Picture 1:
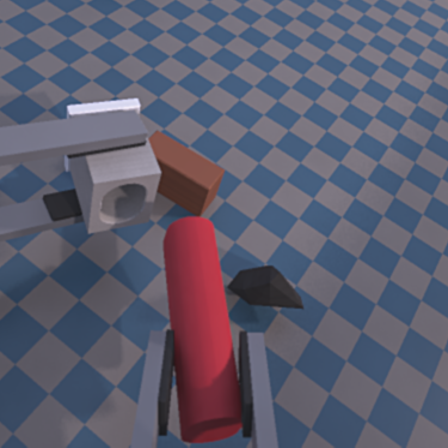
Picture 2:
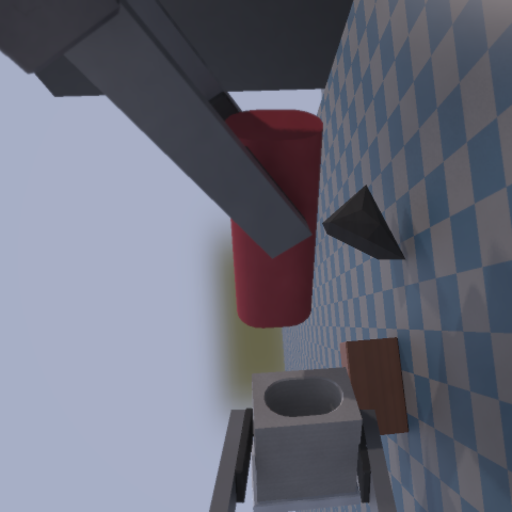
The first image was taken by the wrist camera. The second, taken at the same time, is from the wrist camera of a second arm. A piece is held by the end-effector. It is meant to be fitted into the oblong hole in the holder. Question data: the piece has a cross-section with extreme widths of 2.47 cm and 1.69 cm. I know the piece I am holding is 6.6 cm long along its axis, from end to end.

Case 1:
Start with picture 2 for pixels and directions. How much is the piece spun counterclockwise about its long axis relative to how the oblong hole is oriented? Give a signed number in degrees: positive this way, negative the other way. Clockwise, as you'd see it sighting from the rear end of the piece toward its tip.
-1
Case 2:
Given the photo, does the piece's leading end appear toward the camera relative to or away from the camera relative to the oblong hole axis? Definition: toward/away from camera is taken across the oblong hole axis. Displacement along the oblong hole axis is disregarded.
away
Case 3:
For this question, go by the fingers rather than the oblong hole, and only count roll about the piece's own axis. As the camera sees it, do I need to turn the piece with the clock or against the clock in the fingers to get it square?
against
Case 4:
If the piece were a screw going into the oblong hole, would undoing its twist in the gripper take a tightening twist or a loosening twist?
It would take a loosening twist of 13 degrees.
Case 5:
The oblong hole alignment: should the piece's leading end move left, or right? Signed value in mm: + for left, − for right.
-9.9
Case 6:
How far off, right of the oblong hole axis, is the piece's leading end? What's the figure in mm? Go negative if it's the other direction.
-9.9
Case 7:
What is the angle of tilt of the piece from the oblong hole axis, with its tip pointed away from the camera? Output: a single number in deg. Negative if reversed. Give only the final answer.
13
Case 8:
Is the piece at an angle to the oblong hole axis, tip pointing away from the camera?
yes
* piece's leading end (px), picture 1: (187, 236)
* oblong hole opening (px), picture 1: (123, 204)
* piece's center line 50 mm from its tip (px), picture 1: (205, 375)
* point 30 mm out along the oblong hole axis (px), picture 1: (146, 273)
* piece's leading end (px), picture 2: (274, 308)
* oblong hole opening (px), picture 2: (303, 395)
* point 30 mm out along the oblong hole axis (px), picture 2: (305, 318)
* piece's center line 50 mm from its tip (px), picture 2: (274, 178)
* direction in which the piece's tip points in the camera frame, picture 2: [-0.03, 0.76, 0.65]
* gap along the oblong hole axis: 23.3 mm
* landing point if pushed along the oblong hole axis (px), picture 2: (274, 364)
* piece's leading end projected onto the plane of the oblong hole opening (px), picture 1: (167, 184)
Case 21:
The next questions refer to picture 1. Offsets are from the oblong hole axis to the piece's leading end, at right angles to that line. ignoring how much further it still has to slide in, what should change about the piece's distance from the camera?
make it farther
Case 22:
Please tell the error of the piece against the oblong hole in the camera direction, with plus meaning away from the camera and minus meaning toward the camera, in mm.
-2.2 mm
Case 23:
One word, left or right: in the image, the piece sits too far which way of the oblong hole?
right
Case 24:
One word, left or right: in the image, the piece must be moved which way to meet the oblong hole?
left
